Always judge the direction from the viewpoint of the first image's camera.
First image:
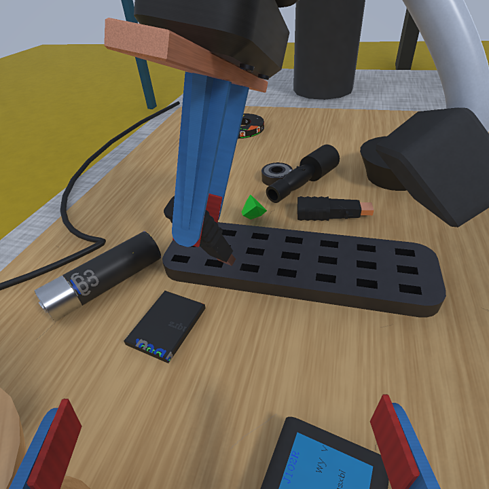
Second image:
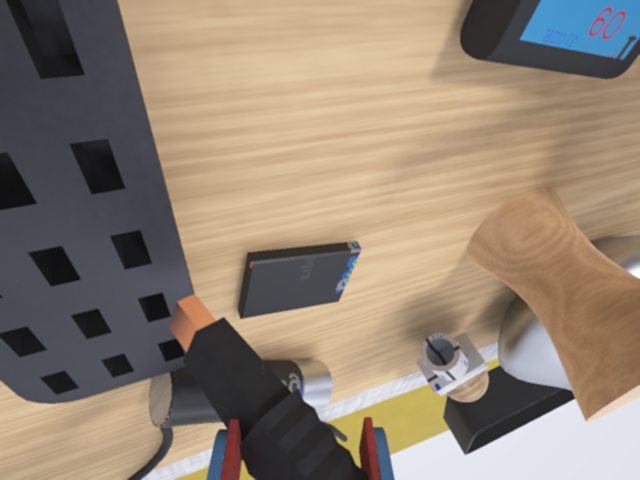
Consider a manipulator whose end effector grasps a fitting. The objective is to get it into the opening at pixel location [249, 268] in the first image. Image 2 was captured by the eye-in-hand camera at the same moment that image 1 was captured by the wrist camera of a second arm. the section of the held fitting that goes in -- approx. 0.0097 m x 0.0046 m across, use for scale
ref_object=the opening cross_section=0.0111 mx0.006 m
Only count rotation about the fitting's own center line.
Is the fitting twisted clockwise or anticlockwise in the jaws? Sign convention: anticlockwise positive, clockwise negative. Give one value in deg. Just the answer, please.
-31
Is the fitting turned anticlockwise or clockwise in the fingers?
clockwise
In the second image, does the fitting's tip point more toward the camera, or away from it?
away
